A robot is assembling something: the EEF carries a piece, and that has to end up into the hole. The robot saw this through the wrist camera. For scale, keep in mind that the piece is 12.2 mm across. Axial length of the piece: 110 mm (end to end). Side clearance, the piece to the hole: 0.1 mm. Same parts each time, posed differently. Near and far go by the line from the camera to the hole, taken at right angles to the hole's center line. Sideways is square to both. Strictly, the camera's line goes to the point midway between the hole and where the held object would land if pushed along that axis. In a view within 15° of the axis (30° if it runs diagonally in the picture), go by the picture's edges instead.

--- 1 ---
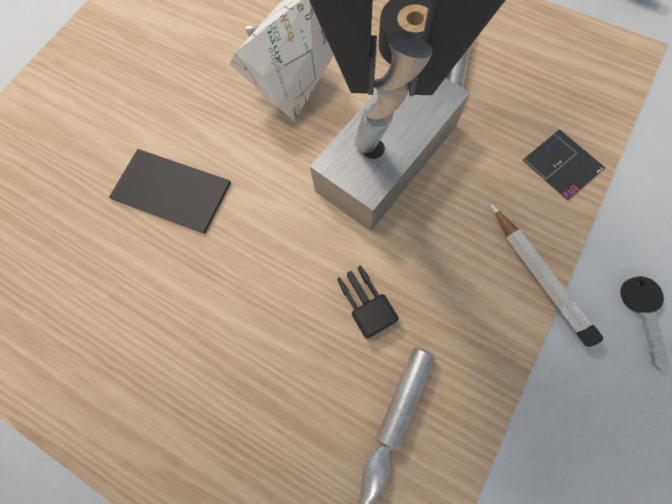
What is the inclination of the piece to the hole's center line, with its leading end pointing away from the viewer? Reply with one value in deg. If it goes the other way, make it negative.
20.3

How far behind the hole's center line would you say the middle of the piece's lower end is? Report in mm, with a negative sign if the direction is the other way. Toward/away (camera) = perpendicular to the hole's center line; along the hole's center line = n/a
2.6

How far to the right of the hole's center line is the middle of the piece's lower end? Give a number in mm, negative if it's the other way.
-4.4
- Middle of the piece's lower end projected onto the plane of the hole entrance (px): [365, 144]

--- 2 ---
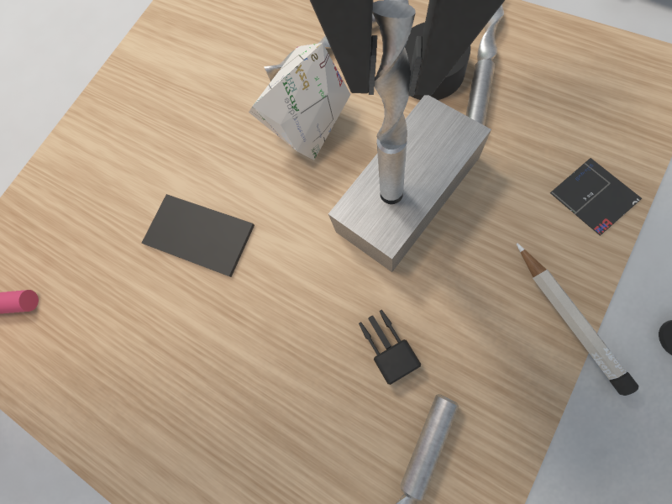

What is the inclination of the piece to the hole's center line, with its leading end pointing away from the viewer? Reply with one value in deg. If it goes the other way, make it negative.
0.0

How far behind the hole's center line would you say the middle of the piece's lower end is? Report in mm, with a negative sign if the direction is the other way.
0.0

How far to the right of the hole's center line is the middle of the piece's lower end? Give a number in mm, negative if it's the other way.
0.0
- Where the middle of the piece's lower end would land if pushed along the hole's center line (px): [391, 193]

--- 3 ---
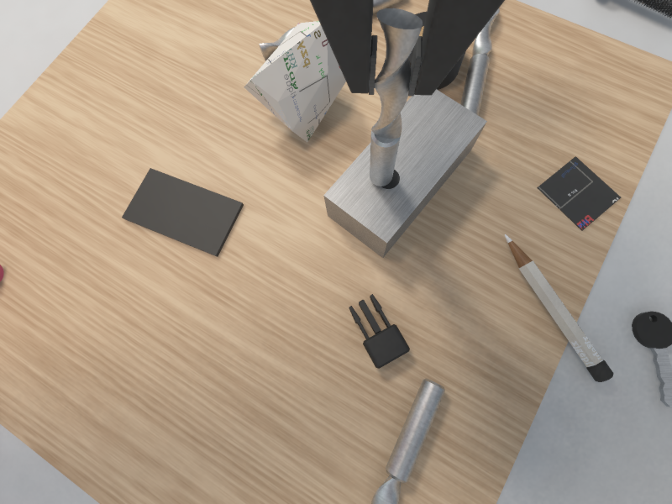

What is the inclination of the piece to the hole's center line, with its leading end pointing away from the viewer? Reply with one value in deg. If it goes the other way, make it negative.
5.8

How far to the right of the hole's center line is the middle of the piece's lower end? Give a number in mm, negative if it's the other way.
-4.0
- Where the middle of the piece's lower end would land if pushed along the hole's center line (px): [380, 177]

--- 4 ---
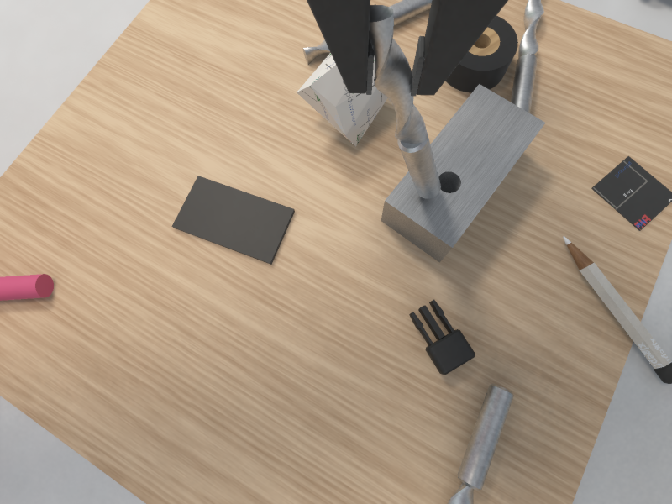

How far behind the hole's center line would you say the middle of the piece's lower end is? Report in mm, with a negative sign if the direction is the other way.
-10.6

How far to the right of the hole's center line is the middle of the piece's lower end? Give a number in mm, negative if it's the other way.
-7.9
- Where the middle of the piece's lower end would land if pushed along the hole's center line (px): [427, 192]

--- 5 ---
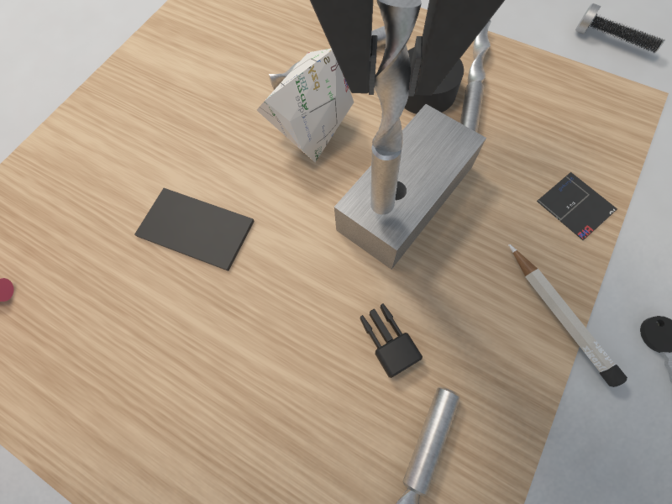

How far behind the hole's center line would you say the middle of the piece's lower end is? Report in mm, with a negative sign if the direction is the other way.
-16.4

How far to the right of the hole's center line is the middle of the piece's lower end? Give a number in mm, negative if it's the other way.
-5.6
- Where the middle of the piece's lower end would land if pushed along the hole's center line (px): [380, 214]

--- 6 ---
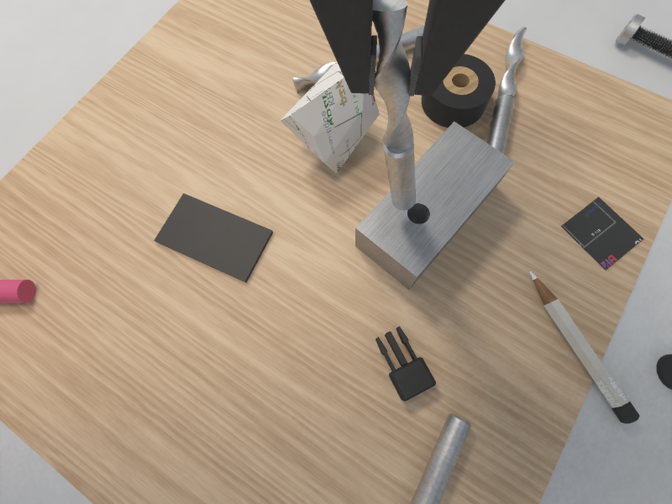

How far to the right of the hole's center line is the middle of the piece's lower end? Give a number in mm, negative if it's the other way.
-9.4
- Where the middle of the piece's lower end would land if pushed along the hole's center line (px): [400, 211]

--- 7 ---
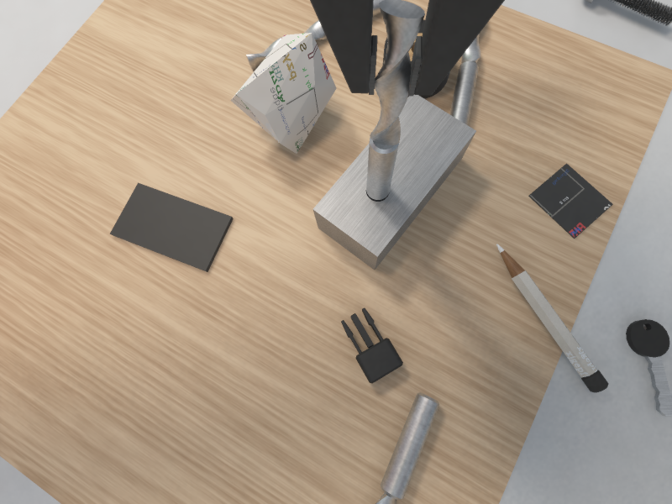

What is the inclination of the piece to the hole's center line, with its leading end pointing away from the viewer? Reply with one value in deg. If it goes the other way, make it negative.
0.0

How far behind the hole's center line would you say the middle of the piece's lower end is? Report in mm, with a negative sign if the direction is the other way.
0.0

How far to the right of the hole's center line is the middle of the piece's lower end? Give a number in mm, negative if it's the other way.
0.0
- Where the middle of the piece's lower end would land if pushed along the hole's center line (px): [377, 190]

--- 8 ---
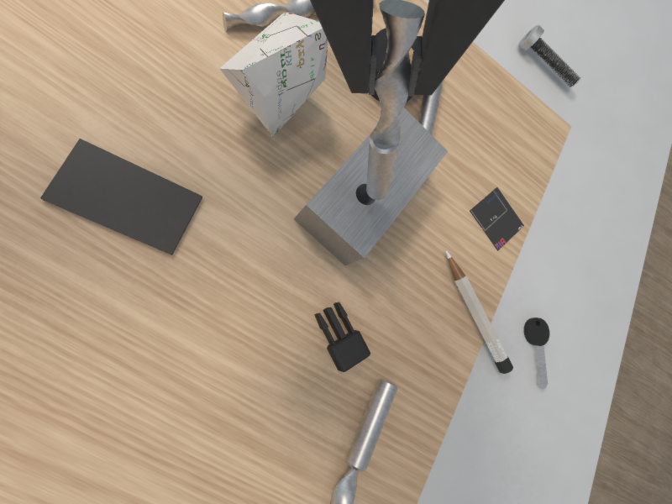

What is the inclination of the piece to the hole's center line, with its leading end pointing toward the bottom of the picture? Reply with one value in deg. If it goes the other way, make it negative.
5.5

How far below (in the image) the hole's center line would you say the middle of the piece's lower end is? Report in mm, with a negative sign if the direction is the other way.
1.6

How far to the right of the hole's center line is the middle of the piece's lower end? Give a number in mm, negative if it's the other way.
1.2
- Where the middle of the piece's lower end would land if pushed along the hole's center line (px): [368, 197]
